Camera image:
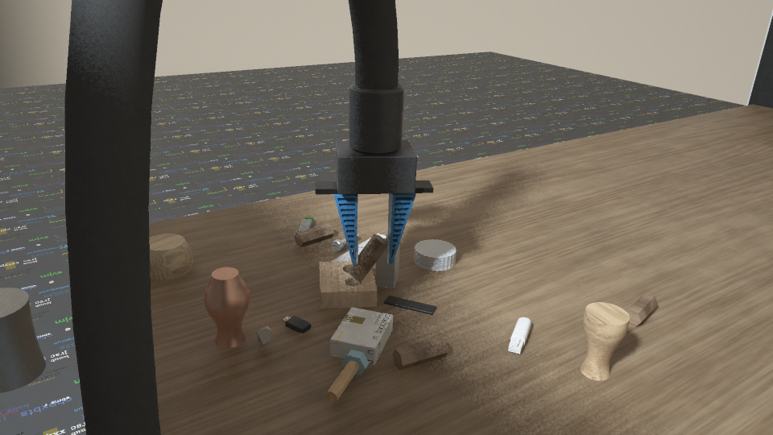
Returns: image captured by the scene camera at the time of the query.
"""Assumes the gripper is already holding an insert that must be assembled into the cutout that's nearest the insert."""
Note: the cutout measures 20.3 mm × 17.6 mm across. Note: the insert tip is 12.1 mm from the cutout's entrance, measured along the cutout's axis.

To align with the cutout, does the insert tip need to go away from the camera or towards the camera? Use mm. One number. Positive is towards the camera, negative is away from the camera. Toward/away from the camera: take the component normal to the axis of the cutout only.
-6.6
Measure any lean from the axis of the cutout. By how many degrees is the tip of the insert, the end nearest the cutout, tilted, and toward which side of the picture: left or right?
33° to the left
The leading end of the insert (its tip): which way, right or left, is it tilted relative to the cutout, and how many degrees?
Left, 33°
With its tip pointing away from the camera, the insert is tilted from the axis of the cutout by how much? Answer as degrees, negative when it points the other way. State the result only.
-6
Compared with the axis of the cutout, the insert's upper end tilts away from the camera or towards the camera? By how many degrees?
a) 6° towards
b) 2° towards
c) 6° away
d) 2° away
c
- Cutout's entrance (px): x=353, y=282
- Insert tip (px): x=355, y=275
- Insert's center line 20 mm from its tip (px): x=365, y=260
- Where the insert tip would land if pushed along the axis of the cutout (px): x=354, y=285
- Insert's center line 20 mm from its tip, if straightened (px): x=355, y=258
